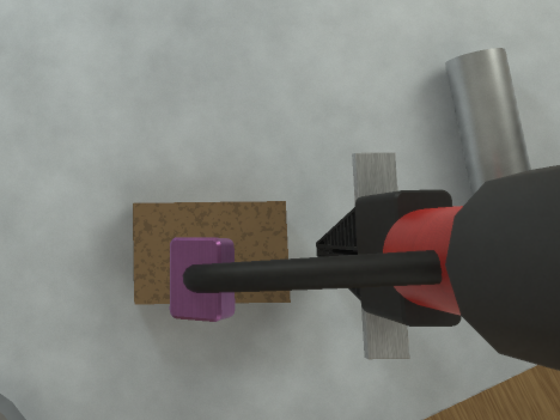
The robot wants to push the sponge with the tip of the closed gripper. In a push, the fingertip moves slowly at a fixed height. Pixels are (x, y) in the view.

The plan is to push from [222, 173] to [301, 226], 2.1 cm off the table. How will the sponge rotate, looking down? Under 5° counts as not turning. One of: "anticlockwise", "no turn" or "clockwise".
clockwise
